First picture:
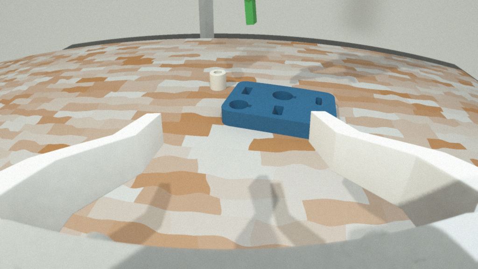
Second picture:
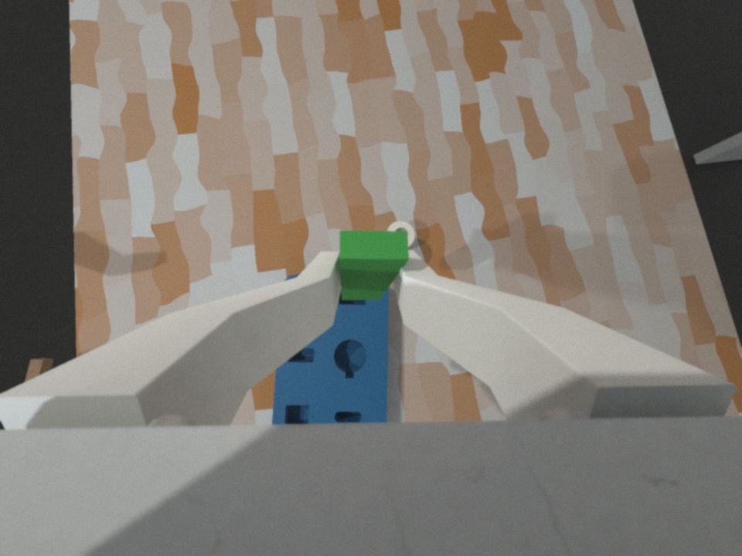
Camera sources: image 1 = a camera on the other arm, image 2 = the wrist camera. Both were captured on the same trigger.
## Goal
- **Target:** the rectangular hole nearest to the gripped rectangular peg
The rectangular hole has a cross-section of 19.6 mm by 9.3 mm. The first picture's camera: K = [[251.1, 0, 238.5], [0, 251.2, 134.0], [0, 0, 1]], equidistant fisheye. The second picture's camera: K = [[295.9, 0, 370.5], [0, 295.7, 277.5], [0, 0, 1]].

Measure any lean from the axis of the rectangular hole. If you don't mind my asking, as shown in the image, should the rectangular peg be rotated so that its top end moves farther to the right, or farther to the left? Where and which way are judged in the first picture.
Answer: Its top end should move 5° farther to the right.

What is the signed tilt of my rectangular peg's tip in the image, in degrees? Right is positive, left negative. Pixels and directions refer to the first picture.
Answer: 5°

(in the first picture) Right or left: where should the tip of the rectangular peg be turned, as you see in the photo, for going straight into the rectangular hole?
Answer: left

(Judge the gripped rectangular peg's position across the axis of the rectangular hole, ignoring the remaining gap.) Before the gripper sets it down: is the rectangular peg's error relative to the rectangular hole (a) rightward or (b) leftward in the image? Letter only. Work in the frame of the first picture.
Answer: a

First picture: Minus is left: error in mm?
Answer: 3 mm

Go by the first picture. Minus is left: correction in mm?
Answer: -3 mm

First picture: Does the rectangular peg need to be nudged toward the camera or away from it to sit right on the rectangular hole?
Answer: Toward it

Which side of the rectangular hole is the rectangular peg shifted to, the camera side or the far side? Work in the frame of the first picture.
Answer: The far side, 2 mm.

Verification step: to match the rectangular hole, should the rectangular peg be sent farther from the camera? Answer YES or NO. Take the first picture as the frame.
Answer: NO
